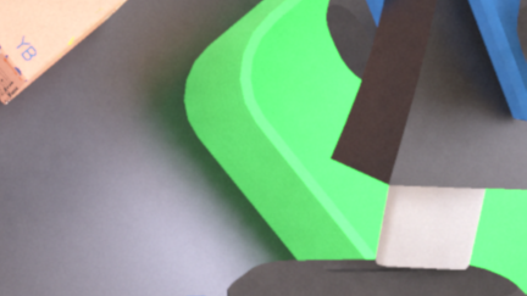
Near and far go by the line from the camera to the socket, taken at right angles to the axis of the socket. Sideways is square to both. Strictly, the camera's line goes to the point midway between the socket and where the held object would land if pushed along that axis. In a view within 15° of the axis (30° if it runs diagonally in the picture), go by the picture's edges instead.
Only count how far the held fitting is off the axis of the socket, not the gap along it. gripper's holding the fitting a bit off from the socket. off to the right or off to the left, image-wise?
to the right

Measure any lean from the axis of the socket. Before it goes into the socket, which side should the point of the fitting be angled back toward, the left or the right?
It should be angled back toward the right.

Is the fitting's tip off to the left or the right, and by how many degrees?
The left, 3°
